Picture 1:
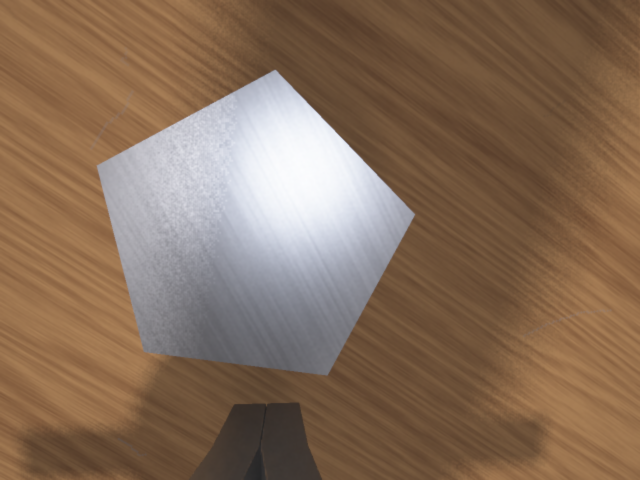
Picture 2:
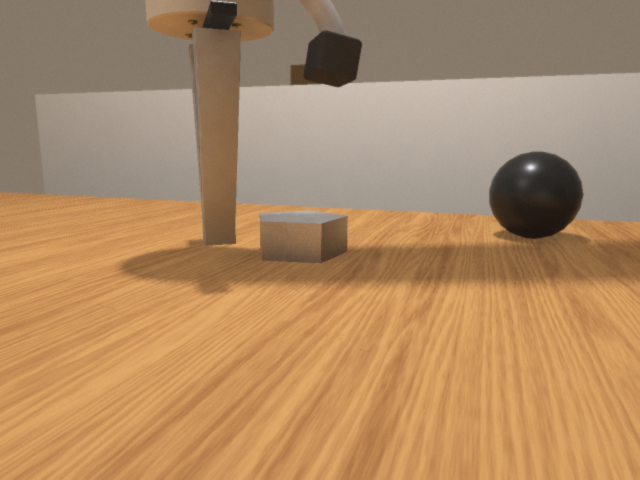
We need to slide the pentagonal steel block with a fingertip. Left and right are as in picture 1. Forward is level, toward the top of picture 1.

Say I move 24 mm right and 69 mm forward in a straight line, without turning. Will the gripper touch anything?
Yes
